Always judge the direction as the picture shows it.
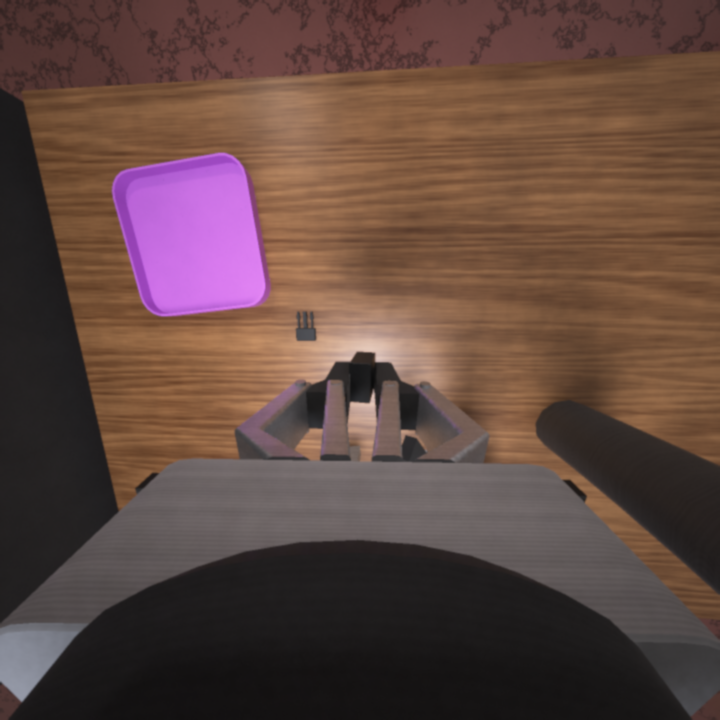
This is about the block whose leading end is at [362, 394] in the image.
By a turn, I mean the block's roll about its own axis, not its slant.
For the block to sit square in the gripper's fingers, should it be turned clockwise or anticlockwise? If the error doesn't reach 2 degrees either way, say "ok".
Anticlockwise
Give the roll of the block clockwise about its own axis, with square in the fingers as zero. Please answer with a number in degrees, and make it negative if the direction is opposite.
9
